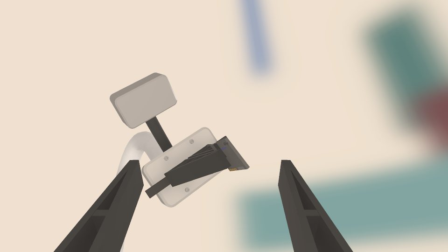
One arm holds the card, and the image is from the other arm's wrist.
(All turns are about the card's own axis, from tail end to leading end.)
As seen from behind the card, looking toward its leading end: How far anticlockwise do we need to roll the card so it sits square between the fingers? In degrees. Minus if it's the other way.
4
